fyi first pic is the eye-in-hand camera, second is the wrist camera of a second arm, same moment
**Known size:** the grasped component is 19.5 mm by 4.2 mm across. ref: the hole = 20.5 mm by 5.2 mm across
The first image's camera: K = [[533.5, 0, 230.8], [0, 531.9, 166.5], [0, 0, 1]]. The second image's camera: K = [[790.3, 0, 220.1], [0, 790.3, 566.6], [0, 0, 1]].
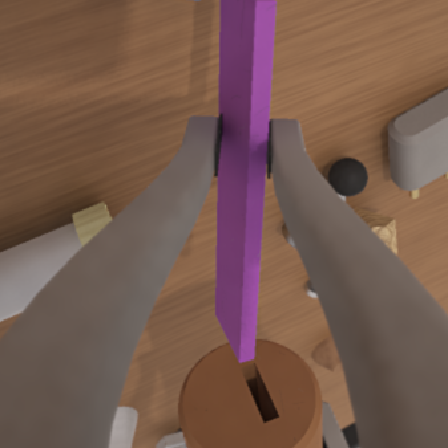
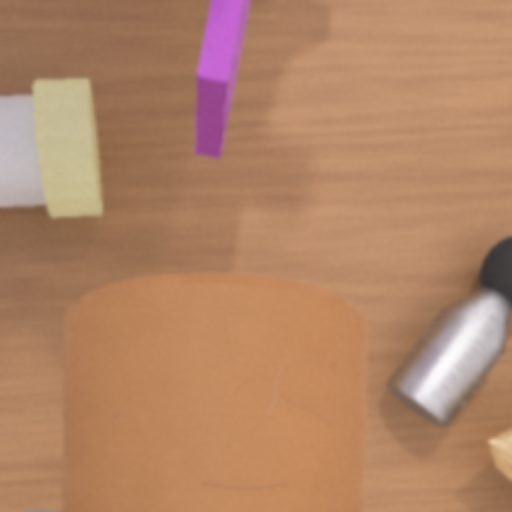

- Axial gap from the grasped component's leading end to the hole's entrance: 29 mm
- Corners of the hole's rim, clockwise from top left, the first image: [240, 368], [254, 362], [279, 416], [263, 423]
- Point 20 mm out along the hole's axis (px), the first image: [254, 352]
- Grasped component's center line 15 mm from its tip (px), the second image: [227, 26]
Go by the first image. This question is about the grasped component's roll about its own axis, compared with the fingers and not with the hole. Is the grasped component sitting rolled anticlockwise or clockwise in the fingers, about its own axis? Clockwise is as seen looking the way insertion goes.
Anticlockwise
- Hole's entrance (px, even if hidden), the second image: [239, 318]
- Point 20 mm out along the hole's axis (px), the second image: [242, 183]
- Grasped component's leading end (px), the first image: [233, 336]
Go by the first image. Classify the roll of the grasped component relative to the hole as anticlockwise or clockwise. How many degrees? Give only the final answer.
Anticlockwise, 1°
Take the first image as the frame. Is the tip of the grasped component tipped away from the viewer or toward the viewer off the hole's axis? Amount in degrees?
Toward, 7°
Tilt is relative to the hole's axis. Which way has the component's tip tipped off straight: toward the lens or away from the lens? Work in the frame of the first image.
Toward the lens, by 7°.
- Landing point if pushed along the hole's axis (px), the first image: [242, 394]
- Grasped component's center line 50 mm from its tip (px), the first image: [239, 182]
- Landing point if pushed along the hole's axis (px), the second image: [205, 318]
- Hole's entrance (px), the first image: [259, 391]
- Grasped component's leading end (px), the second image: [209, 121]
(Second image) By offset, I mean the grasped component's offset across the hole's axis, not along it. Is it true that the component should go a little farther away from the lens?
No
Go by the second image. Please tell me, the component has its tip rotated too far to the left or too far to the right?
Too far to the left.
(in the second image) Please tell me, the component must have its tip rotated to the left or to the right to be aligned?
To the right.
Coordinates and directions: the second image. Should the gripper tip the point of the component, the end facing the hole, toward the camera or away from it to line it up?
Away from it
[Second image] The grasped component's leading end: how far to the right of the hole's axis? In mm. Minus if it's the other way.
-5
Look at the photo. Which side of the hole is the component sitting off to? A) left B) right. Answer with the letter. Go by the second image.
A
